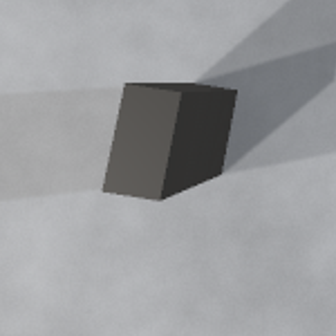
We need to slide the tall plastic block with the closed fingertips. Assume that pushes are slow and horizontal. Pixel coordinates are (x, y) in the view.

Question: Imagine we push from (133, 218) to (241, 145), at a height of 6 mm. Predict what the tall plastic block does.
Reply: It slides, and turns counterclockwise by about 35° (seen from above).
